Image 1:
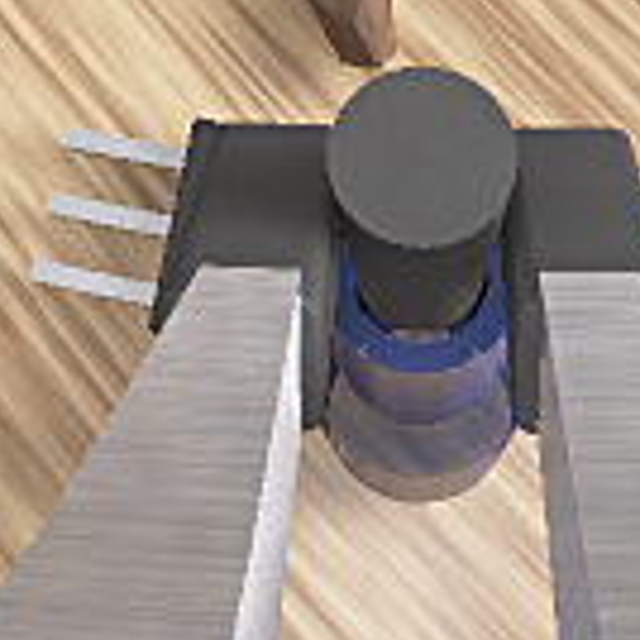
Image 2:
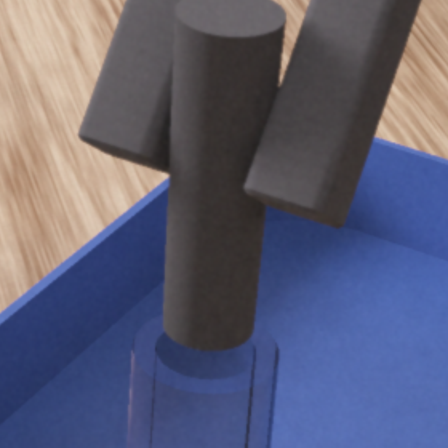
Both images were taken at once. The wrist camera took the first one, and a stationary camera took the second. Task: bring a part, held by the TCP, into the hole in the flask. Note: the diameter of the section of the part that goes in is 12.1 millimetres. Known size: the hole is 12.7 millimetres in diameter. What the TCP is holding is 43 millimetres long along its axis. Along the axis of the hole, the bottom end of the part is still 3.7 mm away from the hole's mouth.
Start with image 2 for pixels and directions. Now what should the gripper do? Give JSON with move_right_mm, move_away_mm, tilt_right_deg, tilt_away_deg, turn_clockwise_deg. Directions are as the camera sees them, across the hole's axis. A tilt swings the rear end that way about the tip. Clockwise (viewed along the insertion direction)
{"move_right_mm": -0.1, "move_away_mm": -0.1, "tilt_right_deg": 0, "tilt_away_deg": 0, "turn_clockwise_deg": 0}
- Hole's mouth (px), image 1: [419, 276]
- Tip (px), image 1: [419, 271]
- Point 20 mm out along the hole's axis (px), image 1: [420, 233]
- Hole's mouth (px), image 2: [205, 349]
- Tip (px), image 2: [208, 325]
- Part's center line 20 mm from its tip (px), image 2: [218, 187]
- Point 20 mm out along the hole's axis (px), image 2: [215, 213]
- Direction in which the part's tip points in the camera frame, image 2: [-0.04, 0.88, 0.47]
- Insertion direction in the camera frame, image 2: [-0.04, 0.88, 0.47]
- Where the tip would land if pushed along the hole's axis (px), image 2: [206, 349]
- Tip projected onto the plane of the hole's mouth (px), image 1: [419, 278]
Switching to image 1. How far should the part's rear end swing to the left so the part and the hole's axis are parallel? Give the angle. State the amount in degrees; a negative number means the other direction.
0
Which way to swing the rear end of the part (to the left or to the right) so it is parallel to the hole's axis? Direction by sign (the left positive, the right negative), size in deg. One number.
0
